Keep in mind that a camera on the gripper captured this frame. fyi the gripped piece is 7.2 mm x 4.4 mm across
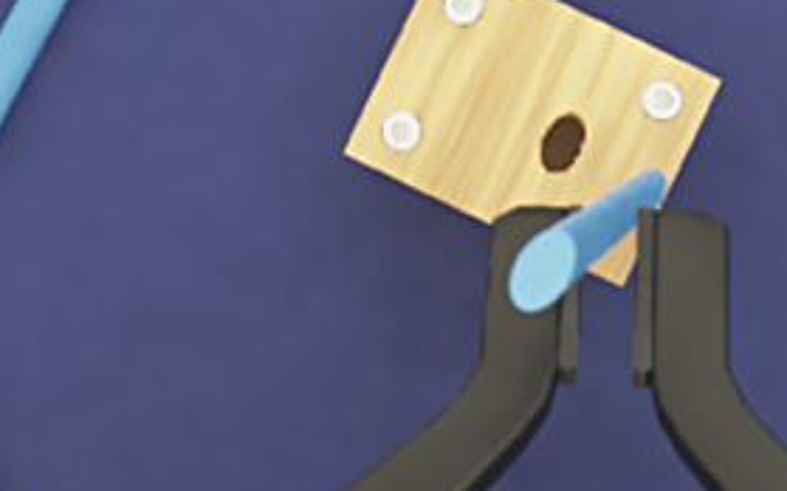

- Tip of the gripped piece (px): (645, 194)
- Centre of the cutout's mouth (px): (562, 143)
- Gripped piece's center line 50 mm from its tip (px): (555, 260)
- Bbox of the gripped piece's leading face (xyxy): [623, 167, 666, 220]
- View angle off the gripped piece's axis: 11 degrees
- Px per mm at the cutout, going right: 8.1
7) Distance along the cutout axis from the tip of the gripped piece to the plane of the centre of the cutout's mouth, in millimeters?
Can't tell exactly when looking along the axis: about 0 to 9 mm. A look from the side would settle it.
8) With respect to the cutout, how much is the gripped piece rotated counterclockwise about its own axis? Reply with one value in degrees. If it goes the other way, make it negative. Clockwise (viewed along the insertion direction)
-6
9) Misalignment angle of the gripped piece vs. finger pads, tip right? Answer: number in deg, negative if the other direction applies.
+9
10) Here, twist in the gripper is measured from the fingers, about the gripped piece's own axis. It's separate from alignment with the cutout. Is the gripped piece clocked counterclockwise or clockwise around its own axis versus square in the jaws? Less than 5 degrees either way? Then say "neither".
Clockwise
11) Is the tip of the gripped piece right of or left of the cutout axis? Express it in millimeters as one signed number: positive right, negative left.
+9.9
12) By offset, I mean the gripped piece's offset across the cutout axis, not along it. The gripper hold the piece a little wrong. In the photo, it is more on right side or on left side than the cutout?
Right side
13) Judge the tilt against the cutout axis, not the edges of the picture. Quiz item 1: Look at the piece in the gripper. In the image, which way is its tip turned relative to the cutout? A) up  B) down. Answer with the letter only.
A
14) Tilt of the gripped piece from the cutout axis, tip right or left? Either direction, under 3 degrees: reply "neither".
Right
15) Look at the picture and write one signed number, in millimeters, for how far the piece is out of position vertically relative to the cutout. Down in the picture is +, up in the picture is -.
+6.1 mm
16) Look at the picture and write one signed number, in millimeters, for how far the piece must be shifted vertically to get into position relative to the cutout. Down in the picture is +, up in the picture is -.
-6.1 mm
